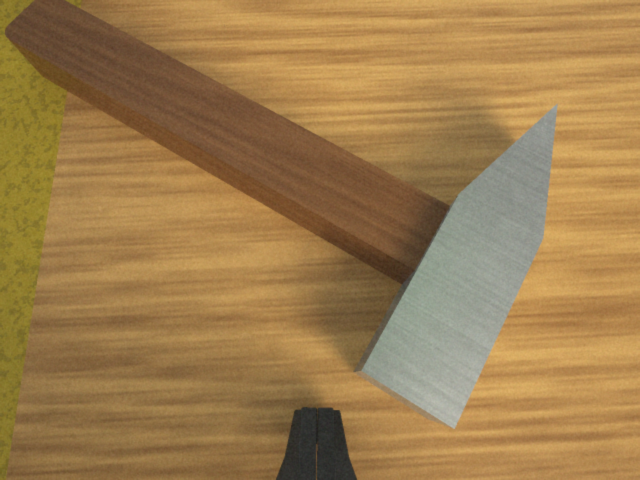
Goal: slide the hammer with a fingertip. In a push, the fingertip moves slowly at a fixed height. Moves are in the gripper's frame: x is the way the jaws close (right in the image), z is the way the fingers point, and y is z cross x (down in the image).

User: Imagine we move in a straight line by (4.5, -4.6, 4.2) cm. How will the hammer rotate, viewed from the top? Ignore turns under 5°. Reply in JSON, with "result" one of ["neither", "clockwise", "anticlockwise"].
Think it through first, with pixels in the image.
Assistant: The push goes from (317, 425) to (432, 255).
In the image, it goes mostly up.
The center of mass is at (434, 259). Projected to the push's height, it's at (428, 265).
The push's line passes through the center of mass.
Pushing up, through the center of mass, slides it with almost no turn.
Answer: {"result": "neither"}
